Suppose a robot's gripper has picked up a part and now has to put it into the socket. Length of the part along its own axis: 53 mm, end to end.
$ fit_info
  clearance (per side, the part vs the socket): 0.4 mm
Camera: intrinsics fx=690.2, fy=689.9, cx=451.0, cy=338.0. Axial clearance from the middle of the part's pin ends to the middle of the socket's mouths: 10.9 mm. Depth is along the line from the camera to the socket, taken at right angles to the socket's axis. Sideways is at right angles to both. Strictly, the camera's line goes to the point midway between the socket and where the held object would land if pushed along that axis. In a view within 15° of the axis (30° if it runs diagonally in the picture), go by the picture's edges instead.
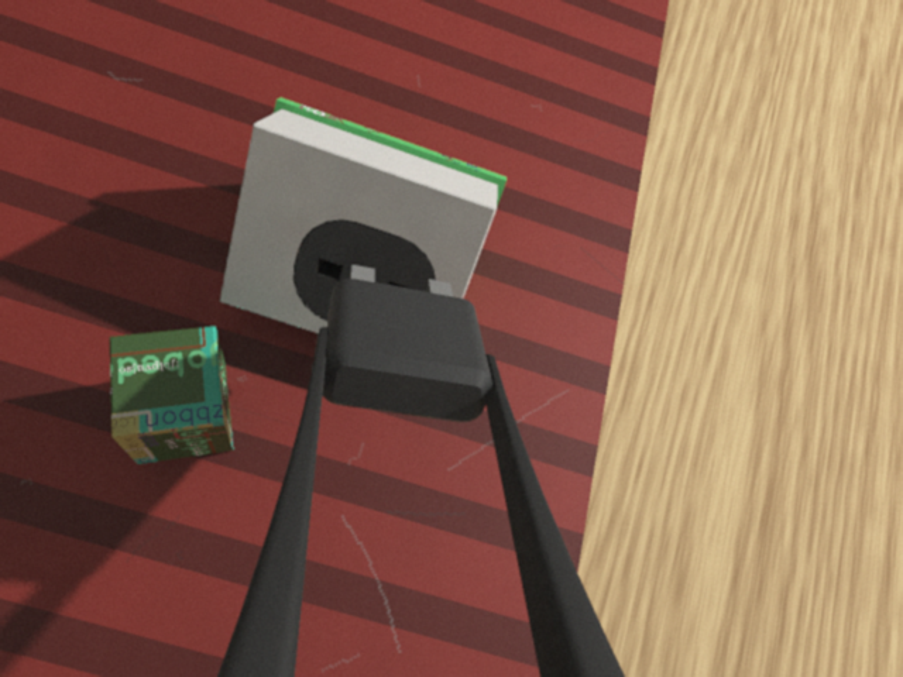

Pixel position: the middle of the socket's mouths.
[364, 281]

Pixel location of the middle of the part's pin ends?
[400, 279]

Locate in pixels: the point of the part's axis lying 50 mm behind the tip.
[407, 386]

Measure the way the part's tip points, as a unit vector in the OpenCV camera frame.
[-0.09, -0.55, 0.83]

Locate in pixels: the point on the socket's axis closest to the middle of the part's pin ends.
[357, 295]

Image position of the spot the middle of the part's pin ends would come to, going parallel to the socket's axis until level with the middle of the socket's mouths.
[405, 265]

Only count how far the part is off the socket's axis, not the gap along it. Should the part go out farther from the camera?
Yes

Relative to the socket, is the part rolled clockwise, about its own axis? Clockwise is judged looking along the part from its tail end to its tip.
No

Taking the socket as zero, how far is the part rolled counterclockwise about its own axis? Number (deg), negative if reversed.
4

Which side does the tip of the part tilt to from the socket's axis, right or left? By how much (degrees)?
Left, 11 deg

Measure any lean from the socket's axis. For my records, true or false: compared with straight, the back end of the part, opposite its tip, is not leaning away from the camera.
False
